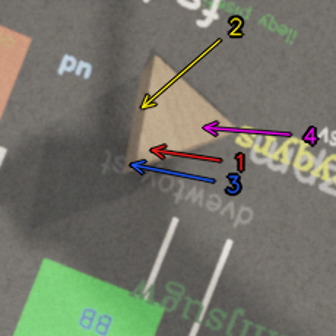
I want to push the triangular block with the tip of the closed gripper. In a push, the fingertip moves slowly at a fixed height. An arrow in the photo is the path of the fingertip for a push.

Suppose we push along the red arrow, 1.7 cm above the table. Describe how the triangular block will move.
It slides, and turns clockwise by about 20° (seen from above).

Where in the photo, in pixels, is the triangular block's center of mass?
(167, 123)

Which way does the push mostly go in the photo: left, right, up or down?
left

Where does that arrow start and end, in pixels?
From (220, 160) to (152, 150)
